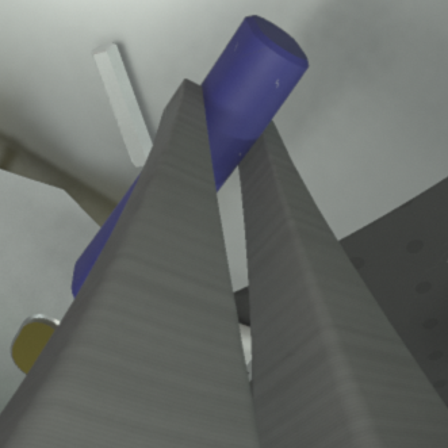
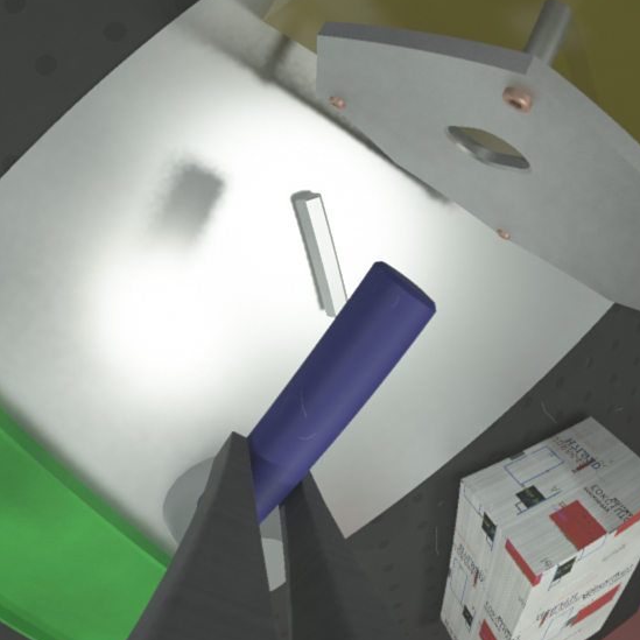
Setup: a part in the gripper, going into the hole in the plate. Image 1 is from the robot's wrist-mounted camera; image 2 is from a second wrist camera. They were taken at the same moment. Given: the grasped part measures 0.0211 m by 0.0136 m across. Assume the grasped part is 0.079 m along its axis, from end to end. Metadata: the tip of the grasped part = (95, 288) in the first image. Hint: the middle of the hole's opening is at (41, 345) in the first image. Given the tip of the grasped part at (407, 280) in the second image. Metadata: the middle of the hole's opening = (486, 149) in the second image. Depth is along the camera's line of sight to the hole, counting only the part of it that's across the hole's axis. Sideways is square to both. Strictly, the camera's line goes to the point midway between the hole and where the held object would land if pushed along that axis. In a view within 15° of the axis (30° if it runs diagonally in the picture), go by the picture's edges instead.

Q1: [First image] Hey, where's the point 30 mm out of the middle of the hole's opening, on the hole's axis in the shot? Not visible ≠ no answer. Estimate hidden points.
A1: (86, 294)
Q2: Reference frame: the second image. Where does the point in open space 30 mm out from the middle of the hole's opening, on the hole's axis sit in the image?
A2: (419, 268)
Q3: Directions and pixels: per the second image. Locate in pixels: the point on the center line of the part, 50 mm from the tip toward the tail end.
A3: (277, 452)
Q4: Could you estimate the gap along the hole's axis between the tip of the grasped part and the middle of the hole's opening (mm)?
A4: 34 mm
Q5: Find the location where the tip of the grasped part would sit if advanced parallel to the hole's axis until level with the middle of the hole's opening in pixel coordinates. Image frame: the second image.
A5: (484, 147)
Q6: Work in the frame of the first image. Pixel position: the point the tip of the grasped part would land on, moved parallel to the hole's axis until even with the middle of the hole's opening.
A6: (44, 347)
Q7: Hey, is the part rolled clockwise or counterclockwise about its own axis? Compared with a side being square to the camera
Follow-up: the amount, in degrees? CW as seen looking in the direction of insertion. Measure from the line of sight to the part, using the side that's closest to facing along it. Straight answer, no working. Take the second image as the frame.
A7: Clockwise, 24.1 degrees
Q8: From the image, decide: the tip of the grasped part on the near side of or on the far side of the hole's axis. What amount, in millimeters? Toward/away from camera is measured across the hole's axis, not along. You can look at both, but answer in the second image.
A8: Near side, 1 mm
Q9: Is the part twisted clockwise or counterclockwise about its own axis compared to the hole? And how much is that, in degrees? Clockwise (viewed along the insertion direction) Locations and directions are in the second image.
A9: Counterclockwise, 11.2 degrees
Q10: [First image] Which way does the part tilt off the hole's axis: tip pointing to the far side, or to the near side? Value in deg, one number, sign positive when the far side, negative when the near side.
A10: -5.6
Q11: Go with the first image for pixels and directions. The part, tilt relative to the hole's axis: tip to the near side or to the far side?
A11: Near side
